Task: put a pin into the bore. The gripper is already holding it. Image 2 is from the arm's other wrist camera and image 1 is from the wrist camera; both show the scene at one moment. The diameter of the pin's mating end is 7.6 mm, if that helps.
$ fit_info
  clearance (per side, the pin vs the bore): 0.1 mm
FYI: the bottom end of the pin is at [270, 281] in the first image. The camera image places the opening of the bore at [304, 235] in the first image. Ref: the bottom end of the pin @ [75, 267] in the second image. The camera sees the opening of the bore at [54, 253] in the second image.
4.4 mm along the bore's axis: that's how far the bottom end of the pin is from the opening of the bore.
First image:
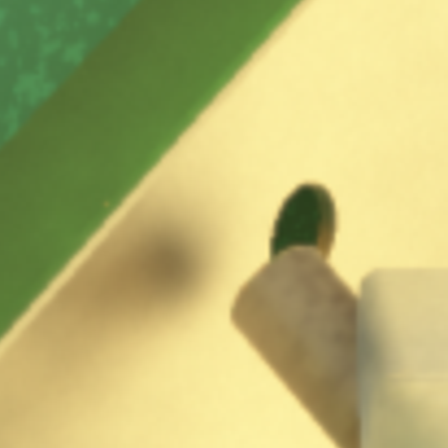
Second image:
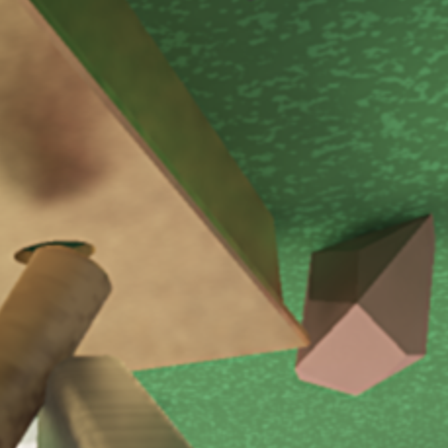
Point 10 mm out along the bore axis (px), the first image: [416, 263]
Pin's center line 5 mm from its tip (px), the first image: [316, 335]
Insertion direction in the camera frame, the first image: [-0.76, -0.28, 0.58]
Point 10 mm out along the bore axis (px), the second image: [62, 353]
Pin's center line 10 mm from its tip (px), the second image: [20, 358]
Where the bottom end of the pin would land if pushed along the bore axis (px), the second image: [71, 220]
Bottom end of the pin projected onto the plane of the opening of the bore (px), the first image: [220, 268]

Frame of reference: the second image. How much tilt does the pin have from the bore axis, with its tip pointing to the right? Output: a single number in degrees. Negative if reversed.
+32.2

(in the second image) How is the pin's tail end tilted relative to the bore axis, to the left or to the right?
Left

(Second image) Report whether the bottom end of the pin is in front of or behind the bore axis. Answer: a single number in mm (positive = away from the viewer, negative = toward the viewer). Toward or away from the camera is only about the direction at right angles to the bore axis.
-9.0

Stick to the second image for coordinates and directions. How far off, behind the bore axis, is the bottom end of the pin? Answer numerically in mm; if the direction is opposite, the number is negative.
-9.0

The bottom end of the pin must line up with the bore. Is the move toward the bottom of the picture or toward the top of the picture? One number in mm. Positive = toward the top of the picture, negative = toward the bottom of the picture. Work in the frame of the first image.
+3.7

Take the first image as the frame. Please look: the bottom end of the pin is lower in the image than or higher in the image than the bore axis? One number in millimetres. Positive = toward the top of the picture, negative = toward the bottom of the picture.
-3.7

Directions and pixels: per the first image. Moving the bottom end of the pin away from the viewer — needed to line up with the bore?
Yes

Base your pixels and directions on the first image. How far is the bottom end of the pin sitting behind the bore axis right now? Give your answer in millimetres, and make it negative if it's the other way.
-8.4
